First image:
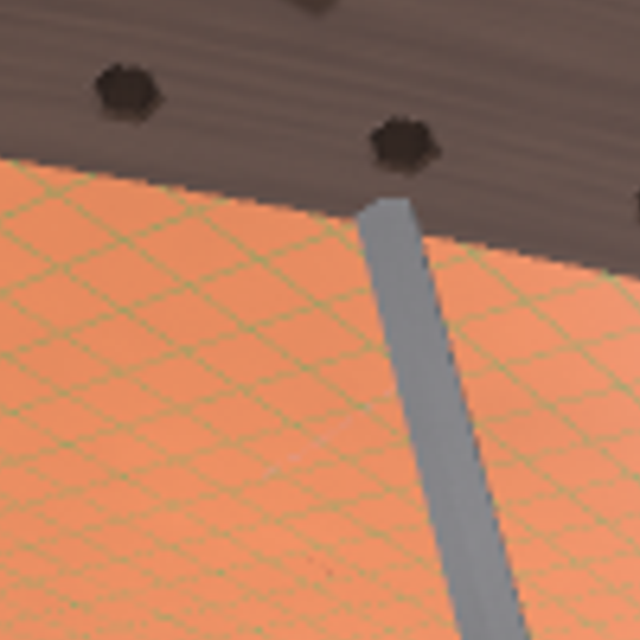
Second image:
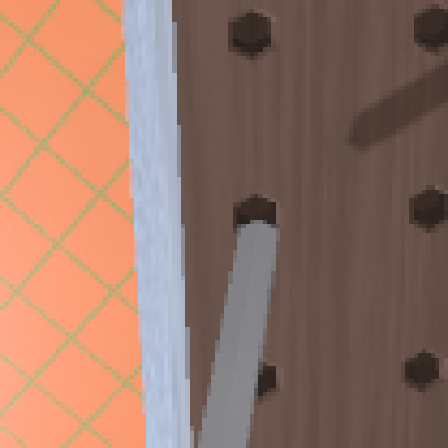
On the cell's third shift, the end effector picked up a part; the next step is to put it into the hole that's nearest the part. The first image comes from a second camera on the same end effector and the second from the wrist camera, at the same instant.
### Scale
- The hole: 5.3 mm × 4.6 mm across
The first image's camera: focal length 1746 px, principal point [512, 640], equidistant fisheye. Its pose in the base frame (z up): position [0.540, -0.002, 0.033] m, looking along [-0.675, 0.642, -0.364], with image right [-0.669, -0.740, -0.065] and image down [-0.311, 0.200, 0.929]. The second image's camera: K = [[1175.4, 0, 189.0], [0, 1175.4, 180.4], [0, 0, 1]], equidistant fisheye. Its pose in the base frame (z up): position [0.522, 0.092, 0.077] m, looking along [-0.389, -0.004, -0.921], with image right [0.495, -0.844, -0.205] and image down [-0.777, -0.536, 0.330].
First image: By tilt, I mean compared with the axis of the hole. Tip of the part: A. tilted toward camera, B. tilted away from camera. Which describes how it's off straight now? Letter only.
A
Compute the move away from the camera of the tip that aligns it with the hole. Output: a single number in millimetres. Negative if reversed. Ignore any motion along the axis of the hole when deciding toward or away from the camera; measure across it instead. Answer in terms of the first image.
-0.2
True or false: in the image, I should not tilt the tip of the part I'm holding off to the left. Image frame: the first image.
True
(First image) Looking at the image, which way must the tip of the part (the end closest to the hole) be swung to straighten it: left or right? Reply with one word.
right
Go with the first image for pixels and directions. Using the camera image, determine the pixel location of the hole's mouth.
[401, 145]
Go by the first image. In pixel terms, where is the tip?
[384, 213]
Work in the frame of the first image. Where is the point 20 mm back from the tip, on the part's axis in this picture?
[444, 444]
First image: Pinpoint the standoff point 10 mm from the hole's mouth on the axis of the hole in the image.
[395, 231]
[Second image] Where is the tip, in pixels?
[259, 235]
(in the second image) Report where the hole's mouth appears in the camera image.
[257, 217]
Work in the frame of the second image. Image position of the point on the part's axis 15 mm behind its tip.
[243, 329]
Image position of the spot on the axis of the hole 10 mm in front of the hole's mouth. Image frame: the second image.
[264, 249]
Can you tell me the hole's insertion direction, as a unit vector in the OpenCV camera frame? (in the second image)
[-0.02, -0.33, 0.94]
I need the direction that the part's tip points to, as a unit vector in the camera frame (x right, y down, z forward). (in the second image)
[0.15, -0.61, 0.78]
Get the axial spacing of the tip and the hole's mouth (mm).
7.9
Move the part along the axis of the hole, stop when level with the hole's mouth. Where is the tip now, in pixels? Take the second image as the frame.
[254, 210]
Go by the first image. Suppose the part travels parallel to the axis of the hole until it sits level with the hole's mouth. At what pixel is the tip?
[389, 146]
